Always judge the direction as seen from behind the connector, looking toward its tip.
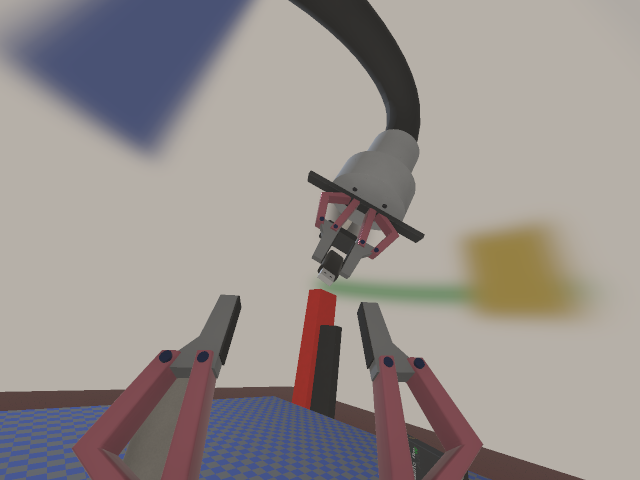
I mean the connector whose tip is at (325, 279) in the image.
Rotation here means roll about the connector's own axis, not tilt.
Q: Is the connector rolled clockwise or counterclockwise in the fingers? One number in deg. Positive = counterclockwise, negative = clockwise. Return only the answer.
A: +6
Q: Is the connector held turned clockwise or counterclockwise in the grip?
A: Counterclockwise
